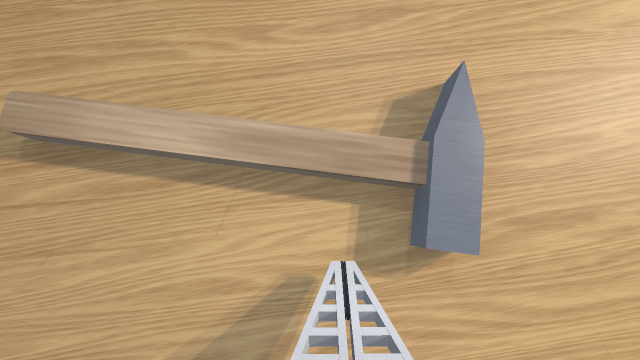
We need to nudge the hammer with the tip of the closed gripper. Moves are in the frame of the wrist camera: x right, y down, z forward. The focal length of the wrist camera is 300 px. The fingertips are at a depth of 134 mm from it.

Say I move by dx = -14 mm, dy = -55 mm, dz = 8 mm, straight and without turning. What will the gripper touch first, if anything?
The hammer
